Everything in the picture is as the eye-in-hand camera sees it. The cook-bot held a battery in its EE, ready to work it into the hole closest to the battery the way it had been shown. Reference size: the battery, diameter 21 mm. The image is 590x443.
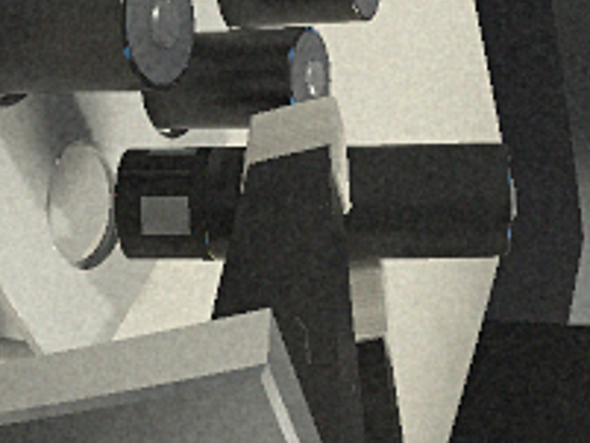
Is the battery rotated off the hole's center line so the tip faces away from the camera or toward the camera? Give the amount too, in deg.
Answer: Toward, 19°

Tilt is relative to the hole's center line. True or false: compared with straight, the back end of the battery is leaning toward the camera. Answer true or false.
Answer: false

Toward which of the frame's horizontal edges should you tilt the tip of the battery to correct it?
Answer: Toward the top edge

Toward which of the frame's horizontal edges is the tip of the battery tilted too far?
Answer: Toward the bottom edge

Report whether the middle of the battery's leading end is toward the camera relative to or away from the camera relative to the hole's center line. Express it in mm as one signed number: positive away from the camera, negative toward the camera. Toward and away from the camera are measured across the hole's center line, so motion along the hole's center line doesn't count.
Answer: 1

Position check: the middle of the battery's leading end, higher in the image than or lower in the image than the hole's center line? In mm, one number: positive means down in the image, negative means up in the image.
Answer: 0

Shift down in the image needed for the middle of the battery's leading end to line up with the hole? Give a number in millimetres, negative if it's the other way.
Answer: 0

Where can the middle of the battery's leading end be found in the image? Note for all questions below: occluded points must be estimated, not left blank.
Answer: [128, 203]

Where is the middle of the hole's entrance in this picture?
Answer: [87, 204]

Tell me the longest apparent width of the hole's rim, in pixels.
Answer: 118 px

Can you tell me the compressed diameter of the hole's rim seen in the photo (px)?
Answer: 71 px

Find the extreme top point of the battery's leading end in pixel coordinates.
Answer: [128, 148]

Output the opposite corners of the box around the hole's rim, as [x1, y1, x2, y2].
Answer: [50, 145, 121, 262]

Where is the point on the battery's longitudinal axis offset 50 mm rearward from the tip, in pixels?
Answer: [396, 201]

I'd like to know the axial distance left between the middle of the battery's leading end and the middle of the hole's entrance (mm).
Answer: 9 mm

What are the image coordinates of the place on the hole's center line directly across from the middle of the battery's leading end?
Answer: [126, 206]

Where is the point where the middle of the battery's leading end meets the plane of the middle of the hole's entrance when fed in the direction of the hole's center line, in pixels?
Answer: [89, 201]
